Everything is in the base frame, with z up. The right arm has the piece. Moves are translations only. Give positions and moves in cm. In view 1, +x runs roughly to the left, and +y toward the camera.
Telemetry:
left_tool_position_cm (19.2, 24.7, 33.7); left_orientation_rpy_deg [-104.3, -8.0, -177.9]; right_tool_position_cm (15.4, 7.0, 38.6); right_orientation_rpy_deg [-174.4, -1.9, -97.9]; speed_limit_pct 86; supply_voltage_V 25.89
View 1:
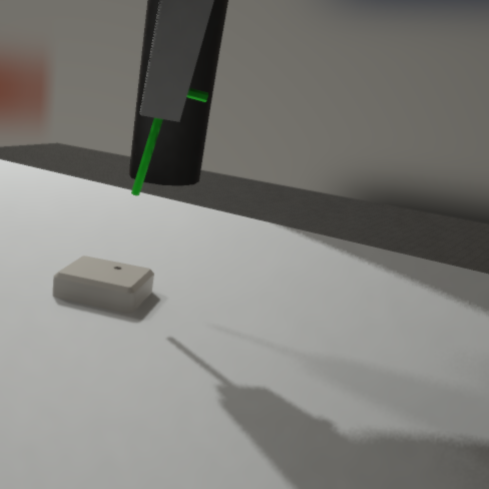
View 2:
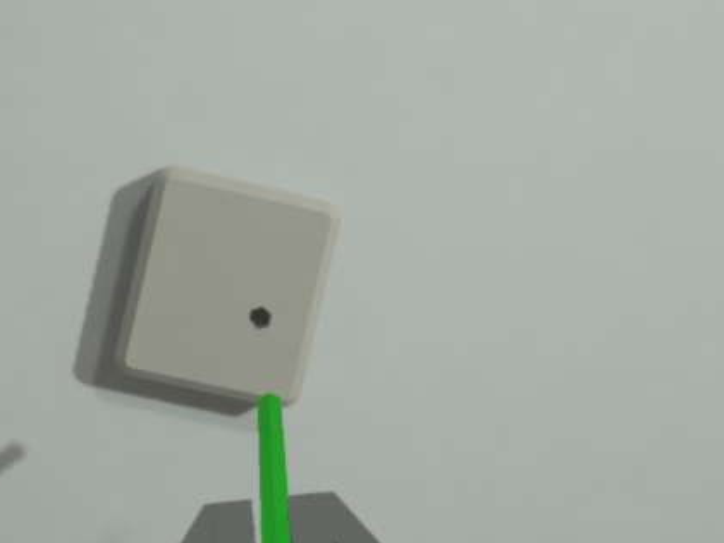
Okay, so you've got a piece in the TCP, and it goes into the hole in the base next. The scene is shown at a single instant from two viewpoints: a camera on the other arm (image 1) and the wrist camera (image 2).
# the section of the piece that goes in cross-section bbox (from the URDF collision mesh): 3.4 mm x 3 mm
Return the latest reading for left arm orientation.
[-104.3, -8.0, -177.9]
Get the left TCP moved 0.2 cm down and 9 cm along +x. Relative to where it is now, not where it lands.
(9.0, 0.0, -0.2)
